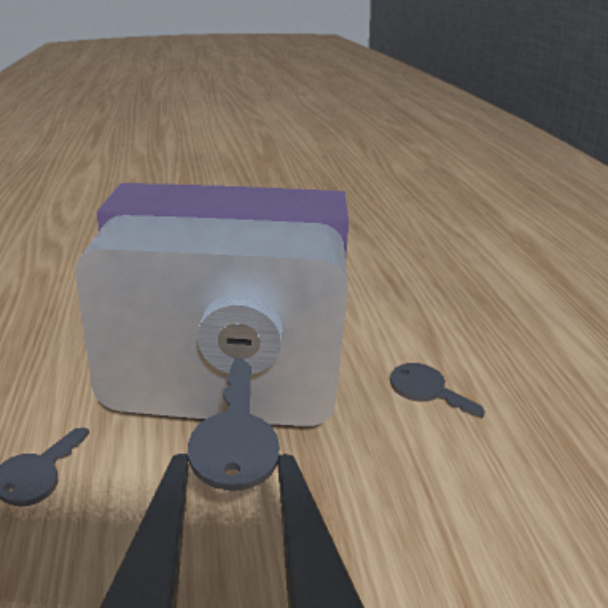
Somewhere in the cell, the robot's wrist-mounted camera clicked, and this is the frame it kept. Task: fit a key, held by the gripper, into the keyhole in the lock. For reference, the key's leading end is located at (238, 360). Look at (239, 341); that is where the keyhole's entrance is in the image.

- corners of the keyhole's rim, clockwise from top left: (226, 338), (251, 339), (251, 345), (226, 343)
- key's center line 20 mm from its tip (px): (235, 412)
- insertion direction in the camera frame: [0.12, -0.47, 0.87]
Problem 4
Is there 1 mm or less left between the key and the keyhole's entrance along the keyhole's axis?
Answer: no
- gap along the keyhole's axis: 16 mm
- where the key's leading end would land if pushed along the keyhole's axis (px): (243, 331)
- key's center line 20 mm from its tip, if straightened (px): (229, 403)
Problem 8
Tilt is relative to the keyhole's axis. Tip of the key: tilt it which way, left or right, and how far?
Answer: 6° to the right
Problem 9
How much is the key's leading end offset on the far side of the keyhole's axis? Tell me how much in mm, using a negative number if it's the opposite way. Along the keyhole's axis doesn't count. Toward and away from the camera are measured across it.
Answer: -4
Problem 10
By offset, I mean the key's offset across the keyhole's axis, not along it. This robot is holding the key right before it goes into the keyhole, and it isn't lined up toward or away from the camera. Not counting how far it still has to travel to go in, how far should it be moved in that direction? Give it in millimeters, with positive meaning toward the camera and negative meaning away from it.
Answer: -4 mm
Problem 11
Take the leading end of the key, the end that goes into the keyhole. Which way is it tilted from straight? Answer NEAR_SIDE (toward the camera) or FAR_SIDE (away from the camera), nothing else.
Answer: NEAR_SIDE
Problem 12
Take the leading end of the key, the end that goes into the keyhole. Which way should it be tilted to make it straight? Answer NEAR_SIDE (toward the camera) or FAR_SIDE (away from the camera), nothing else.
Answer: FAR_SIDE
